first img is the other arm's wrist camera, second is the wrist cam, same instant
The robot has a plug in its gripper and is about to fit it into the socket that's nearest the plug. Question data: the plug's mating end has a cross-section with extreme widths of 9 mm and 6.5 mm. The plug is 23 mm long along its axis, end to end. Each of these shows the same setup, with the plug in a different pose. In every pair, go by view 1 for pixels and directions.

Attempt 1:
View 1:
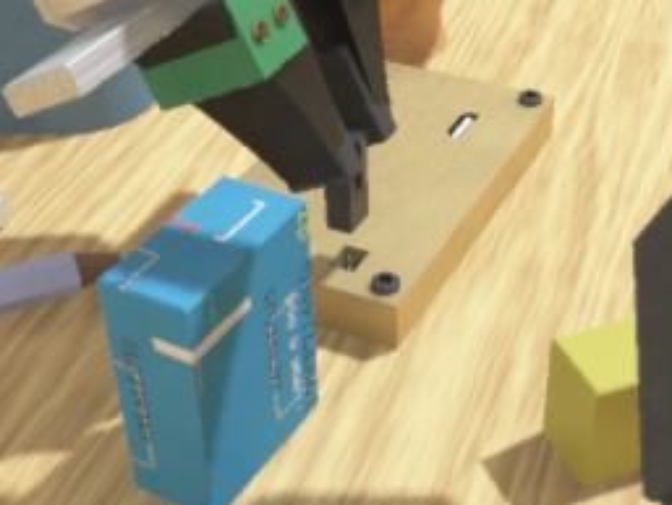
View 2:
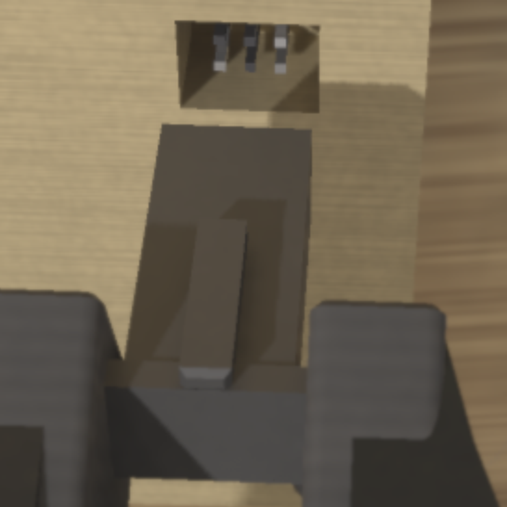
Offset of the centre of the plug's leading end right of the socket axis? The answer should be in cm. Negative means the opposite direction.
-0.01
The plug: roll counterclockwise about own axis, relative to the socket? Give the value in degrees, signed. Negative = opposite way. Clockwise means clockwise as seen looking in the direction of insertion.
0.0
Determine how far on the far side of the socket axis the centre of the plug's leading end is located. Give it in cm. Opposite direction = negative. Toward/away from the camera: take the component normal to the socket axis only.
0.00
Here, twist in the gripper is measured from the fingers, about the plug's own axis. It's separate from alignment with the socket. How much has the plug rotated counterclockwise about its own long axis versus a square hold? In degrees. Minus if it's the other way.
0.0
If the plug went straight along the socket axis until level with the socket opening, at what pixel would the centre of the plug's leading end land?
(349, 258)

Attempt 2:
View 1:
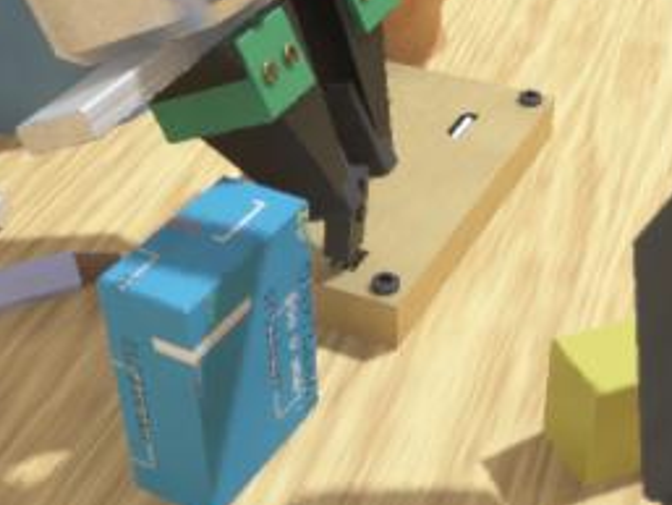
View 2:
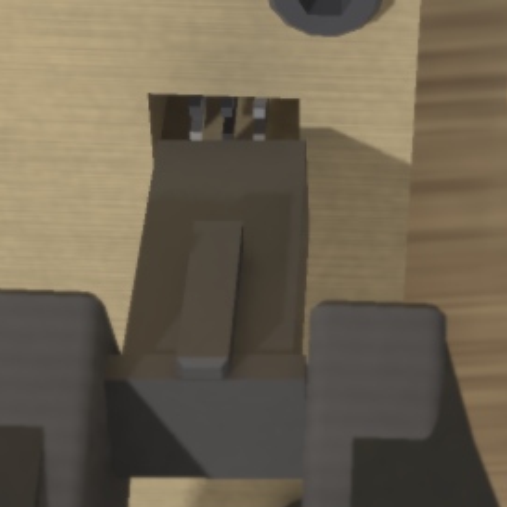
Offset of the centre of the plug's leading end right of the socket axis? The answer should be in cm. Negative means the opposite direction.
-0.14
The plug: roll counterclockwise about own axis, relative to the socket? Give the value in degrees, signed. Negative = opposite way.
2.1
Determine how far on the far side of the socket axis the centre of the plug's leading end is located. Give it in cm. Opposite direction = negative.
-0.01
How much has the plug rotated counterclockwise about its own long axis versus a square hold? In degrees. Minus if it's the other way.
2.2
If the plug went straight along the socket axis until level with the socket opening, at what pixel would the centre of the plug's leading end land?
(343, 259)

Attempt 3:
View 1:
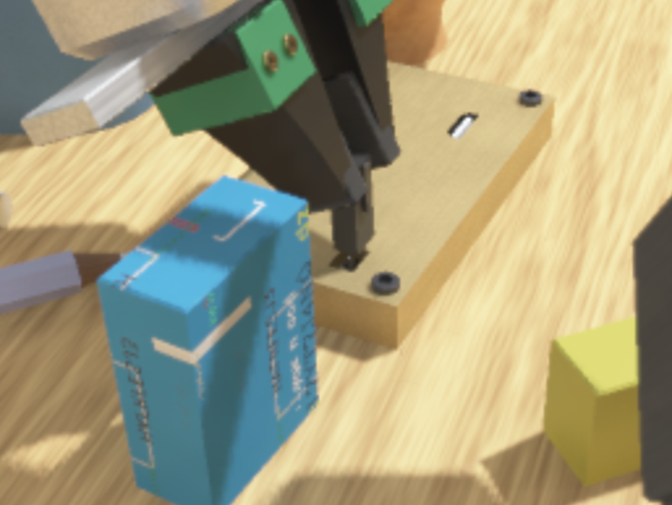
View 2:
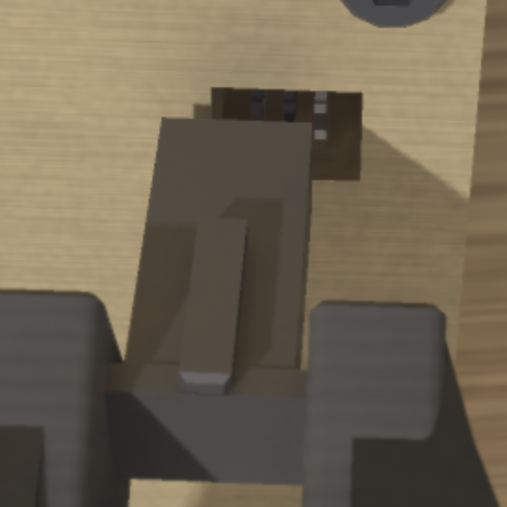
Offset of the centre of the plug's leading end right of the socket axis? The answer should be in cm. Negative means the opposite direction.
0.13
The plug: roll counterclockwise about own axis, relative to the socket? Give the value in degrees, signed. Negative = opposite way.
0.0
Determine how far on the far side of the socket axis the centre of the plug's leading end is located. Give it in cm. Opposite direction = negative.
0.25
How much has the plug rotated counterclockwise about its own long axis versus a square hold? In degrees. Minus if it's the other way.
0.0
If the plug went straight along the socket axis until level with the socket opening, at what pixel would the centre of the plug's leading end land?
(354, 252)
